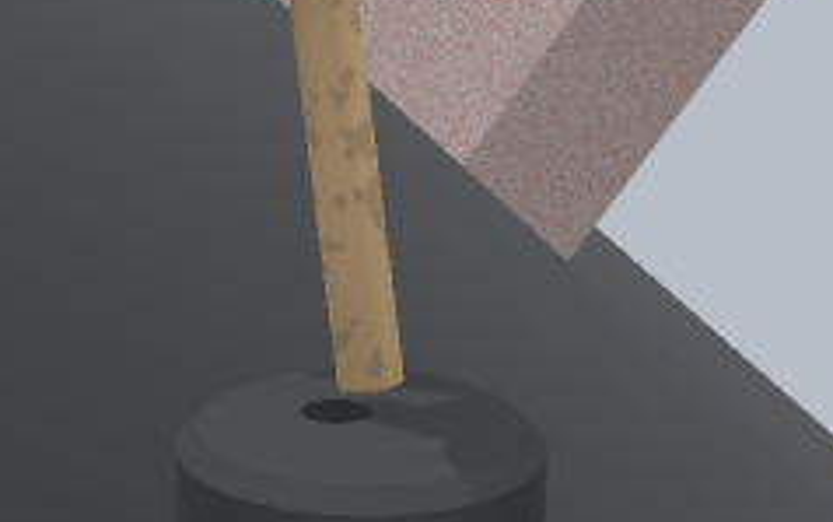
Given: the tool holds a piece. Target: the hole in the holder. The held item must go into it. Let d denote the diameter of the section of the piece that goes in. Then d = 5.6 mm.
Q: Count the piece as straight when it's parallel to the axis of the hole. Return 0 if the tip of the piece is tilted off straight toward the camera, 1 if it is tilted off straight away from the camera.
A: 0
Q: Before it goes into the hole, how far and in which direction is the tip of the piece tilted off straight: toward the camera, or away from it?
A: 4° toward the camera
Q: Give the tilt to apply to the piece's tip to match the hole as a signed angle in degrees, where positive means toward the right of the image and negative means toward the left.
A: -8°
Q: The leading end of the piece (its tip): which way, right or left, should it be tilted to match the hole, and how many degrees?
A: Left, 8°
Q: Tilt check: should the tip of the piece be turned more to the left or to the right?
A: left
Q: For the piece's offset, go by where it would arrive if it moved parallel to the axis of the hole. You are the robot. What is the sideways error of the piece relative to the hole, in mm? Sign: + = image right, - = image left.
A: +3 mm
